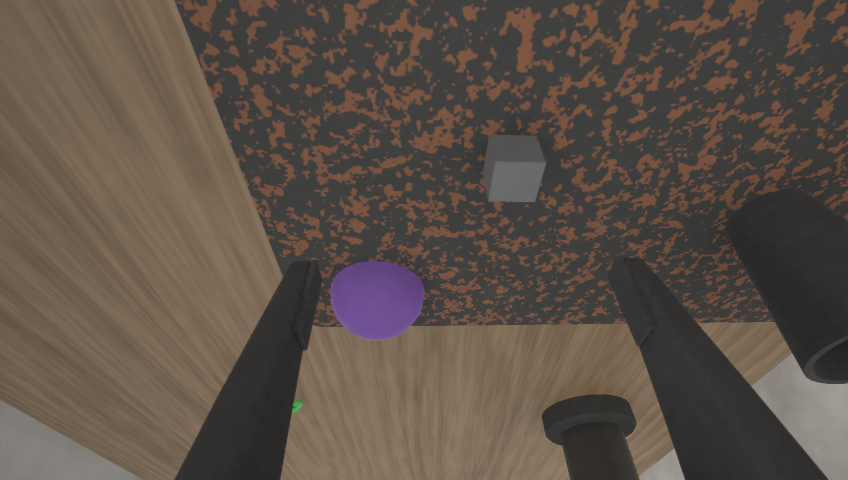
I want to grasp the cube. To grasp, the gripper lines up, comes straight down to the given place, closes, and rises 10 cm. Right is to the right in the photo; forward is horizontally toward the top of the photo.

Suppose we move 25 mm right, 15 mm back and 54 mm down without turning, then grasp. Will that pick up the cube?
No.

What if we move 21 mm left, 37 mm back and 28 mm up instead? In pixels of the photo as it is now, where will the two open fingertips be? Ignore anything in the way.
(265, 400) and (544, 397)

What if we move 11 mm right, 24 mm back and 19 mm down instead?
(366, 271) and (604, 269)

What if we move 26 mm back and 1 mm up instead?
(332, 315) and (589, 312)

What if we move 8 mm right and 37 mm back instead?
(355, 330) and (599, 327)

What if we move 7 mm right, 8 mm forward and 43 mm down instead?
(352, 173) and (598, 171)

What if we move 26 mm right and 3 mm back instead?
(396, 273) and (683, 270)

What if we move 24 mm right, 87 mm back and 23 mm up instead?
(399, 434) and (618, 432)
